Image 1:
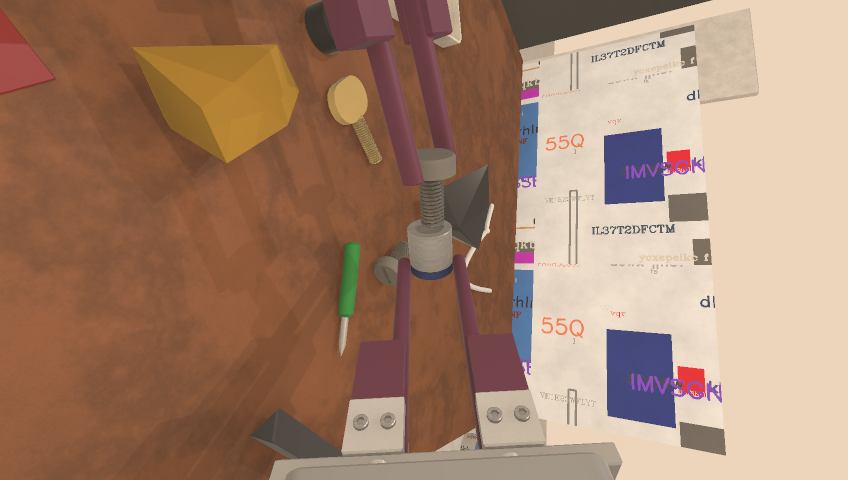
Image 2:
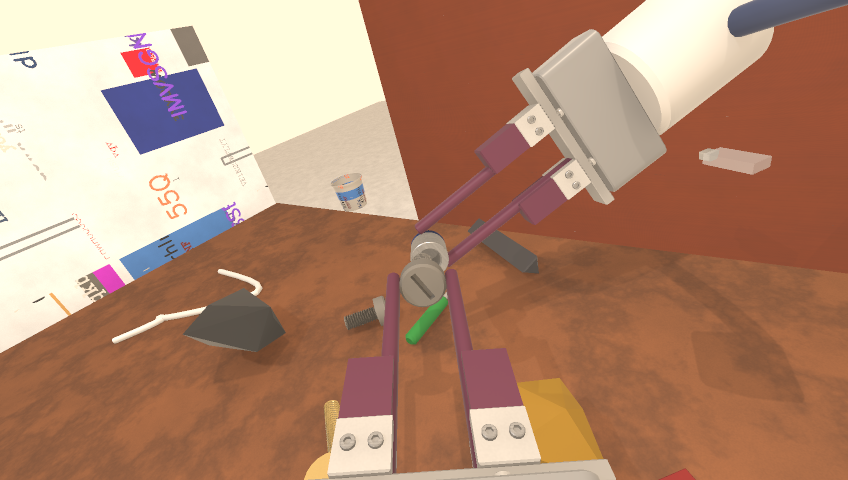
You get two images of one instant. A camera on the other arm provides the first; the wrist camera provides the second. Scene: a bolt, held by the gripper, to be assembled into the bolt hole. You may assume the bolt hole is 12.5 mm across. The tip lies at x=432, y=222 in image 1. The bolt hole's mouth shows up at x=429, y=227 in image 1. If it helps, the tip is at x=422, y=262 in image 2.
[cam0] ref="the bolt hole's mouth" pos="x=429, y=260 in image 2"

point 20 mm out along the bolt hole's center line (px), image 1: x=426, y=188
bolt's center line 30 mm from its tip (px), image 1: x=431, y=163
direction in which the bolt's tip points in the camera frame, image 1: [0.03, 0.88, 0.48]
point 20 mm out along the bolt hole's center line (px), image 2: x=431, y=273
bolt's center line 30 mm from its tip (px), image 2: x=422, y=283
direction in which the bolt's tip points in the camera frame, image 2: [-0.01, -0.28, 0.96]
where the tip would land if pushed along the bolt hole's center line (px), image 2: x=422, y=262
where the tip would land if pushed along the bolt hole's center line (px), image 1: x=432, y=223
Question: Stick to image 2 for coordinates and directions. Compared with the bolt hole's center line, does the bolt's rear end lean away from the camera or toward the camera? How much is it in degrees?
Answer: toward, 1°
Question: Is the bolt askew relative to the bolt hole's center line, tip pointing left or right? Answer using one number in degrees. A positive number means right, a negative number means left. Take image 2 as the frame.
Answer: 1
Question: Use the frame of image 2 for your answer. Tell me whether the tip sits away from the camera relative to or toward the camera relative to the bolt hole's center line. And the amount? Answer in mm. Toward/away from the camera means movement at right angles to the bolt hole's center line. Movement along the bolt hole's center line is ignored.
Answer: away, 1 mm
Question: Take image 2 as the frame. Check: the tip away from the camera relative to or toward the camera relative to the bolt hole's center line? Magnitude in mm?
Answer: away, 1 mm
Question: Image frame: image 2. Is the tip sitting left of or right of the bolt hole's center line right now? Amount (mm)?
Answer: left, 4 mm
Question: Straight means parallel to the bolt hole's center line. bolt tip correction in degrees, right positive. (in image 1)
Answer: 2
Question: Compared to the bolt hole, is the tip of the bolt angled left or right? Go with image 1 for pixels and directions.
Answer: Left.
